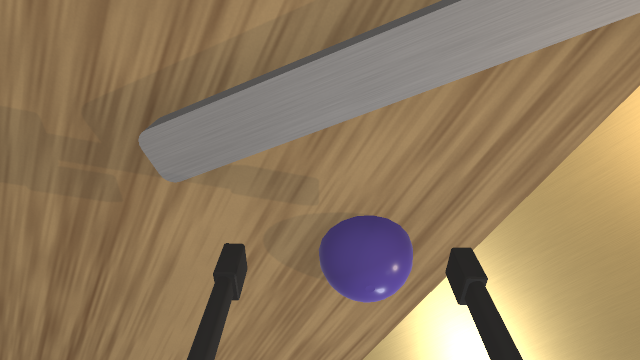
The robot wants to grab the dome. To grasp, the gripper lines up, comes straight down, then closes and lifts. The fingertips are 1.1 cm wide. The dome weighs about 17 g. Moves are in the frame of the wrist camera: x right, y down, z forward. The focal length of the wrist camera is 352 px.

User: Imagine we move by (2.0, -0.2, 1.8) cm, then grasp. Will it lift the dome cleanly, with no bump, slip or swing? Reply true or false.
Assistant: false
